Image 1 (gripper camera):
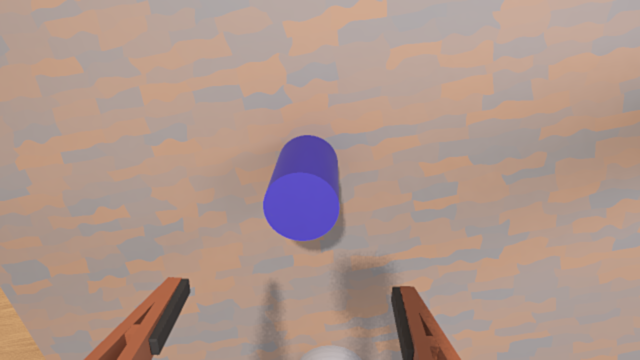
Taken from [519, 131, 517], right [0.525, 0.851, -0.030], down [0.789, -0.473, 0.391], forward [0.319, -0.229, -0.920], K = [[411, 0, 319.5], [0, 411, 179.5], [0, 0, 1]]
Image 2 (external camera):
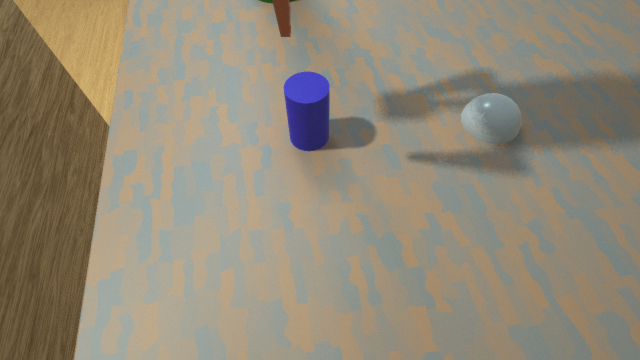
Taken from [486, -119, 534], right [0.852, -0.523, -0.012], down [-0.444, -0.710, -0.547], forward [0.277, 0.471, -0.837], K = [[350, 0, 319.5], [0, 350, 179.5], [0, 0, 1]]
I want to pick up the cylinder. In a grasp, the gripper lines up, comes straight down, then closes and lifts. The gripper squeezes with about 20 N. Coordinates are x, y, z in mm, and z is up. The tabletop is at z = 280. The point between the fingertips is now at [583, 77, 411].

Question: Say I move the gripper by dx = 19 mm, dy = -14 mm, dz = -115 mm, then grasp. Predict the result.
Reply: It slips out as the fingers close.

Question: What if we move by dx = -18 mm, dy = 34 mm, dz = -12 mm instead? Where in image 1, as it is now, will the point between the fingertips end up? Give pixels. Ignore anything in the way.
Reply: [354, 178]

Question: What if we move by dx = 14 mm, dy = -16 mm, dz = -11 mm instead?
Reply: [277, 314]
